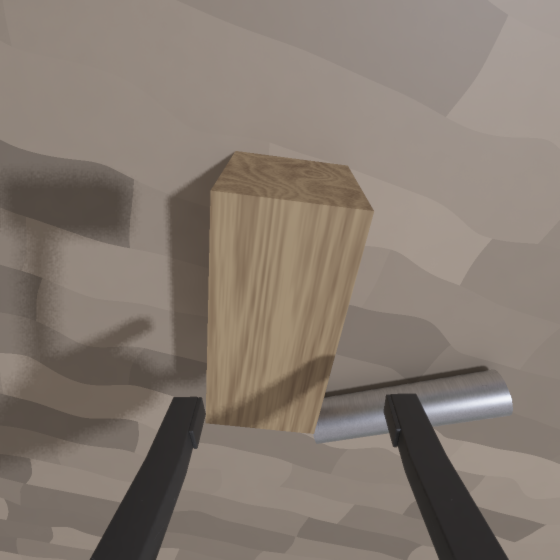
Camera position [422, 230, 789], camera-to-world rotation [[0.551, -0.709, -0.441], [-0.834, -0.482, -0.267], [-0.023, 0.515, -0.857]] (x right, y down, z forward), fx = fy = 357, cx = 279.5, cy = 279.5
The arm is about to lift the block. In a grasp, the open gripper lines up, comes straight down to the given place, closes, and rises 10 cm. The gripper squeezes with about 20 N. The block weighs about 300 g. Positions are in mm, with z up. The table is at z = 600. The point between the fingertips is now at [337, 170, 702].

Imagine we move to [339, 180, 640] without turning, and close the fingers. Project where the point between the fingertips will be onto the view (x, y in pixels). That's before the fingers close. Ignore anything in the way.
[278, 292]

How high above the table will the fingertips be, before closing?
40 mm

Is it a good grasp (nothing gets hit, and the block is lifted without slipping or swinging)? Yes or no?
Yes

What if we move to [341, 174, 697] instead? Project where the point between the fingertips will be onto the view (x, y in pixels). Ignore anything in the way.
[291, 382]

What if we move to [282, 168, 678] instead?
[232, 427]

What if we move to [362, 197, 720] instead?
[262, 364]

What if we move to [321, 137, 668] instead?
[330, 391]

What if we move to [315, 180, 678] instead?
[244, 378]

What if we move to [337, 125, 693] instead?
[381, 428]
